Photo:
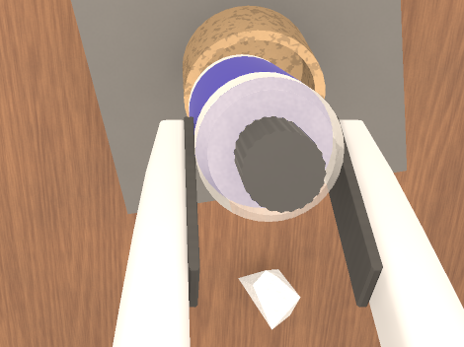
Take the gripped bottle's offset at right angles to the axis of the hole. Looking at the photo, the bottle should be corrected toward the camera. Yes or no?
No
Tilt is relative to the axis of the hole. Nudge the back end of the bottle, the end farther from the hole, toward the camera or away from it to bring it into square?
Away from it
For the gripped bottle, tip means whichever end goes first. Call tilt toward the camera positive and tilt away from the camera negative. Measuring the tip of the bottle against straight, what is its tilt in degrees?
-16°
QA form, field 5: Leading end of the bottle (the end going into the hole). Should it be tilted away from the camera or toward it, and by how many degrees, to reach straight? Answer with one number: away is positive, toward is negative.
-16°
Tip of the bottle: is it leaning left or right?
Left.
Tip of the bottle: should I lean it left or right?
Right.
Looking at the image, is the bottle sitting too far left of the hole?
Yes
